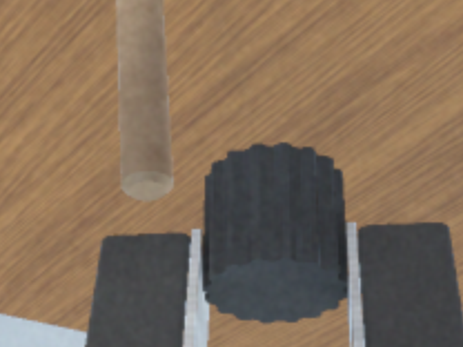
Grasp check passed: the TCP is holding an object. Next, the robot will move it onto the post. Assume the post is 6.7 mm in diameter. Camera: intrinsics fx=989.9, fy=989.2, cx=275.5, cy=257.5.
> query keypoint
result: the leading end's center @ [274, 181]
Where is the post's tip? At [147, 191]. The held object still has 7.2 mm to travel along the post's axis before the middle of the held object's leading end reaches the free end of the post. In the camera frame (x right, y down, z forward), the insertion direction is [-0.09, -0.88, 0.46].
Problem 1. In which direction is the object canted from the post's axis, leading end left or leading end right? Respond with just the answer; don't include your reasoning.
Right
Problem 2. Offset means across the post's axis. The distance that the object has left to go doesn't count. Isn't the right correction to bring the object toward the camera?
No
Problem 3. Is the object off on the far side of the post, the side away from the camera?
No
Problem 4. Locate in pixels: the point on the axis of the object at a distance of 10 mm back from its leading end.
[275, 257]
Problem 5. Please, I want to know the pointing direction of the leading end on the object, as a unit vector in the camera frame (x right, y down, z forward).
[-0.01, -0.88, 0.47]
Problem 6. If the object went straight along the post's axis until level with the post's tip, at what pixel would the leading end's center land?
[268, 130]
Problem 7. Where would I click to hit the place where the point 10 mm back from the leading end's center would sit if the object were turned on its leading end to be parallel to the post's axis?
[282, 257]
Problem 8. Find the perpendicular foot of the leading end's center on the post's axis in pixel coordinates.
[149, 240]
